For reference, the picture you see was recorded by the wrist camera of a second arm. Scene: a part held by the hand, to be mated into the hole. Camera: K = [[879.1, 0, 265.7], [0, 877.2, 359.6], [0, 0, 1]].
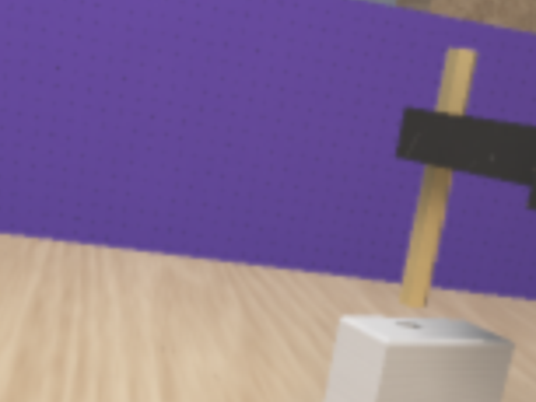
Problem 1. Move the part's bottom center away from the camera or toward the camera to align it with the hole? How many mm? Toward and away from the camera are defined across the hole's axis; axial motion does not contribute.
Can't tell exactly from this view: probably between 19.0 mm toward and 5.0 mm away. A closer look or another angle would help.

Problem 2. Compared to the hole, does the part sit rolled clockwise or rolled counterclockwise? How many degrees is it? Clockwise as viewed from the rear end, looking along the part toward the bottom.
Hard to tell from this view: probably between 12° clockwise and 45° counterclockwise. A closer look or another angle would help.

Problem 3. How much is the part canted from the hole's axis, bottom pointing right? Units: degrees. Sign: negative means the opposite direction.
1
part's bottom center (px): (412, 304)
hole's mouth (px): (408, 324)
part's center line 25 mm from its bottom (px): (426, 235)
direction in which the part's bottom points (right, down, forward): [-0.15, 0.95, 0.28]
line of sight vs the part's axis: 79°
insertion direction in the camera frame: [-0.16, 0.95, 0.28]
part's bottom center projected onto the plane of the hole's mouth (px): (408, 324)
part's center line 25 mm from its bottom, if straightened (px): (427, 236)
